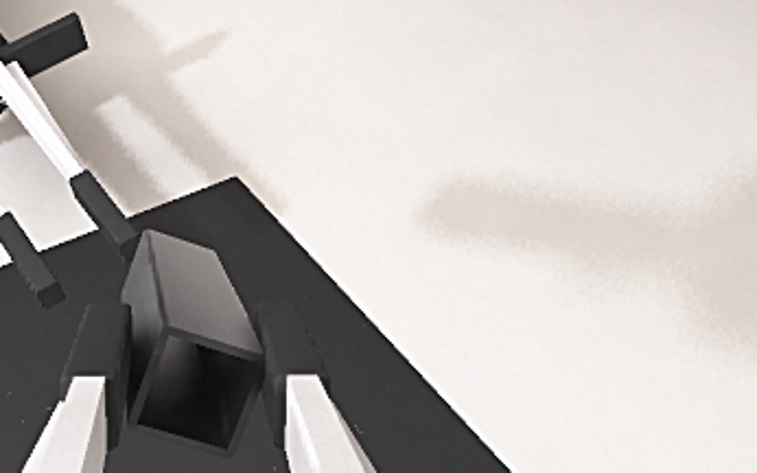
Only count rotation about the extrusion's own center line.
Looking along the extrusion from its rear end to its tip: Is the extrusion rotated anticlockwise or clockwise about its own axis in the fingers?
Clockwise
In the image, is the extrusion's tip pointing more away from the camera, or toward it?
Away
